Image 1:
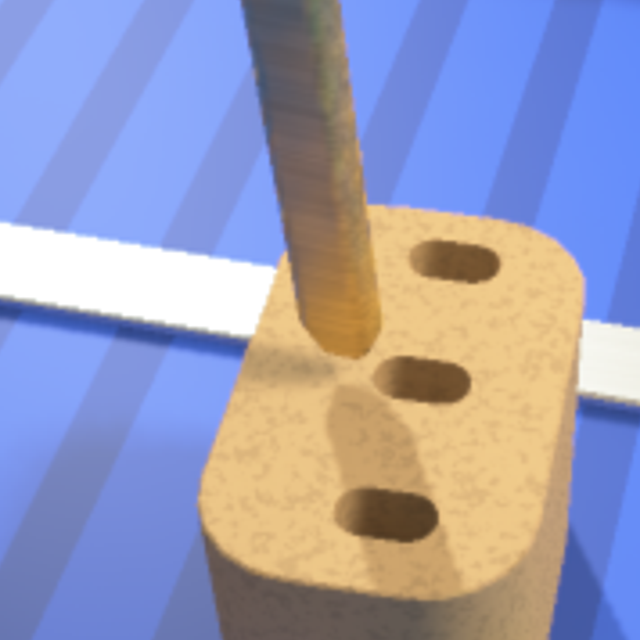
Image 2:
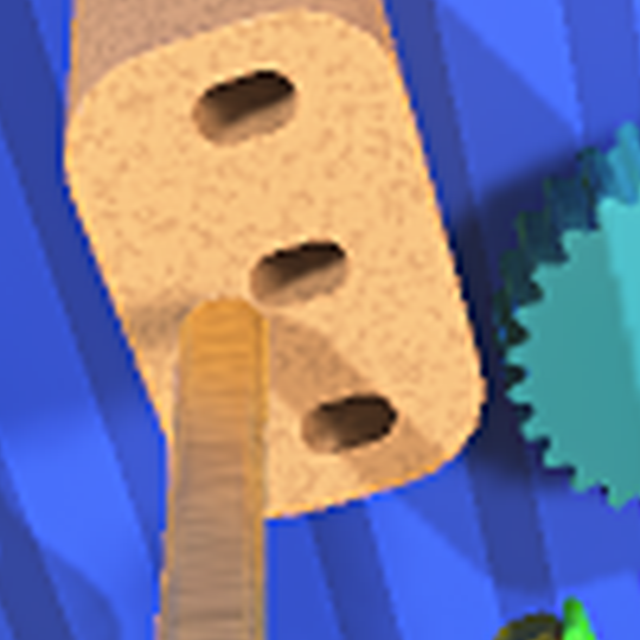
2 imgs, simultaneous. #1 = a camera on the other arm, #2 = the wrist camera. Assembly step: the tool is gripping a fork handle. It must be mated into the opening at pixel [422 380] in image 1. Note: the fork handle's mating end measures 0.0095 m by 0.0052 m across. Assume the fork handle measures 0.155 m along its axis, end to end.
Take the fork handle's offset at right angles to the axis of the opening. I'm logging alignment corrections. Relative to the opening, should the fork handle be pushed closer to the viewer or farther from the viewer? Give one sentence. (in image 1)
It should be pushed closer to the viewer.
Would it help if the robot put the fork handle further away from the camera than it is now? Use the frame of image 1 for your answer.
No
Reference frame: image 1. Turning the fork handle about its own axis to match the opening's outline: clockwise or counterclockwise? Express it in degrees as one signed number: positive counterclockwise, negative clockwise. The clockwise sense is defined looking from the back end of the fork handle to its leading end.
11
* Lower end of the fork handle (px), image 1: [345, 346]
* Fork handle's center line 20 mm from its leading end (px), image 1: [322, 205]
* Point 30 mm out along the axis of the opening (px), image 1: [416, 166]
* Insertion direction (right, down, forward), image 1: [-0.05, 0.61, 0.79]
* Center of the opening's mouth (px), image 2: [299, 273]
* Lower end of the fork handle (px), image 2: [224, 311]
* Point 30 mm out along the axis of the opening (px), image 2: [318, 414]
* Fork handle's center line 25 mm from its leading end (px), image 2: [219, 435]
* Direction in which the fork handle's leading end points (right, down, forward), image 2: [0.03, -0.64, 0.77]
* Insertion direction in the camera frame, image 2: [-0.02, -0.62, 0.78]
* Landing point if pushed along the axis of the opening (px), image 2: [223, 296]
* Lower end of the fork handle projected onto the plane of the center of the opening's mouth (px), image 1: [347, 369]
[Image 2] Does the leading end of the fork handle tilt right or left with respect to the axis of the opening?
Right
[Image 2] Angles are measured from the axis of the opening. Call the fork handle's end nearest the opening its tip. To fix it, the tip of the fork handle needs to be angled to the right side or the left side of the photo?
It needs to be angled to the left side.
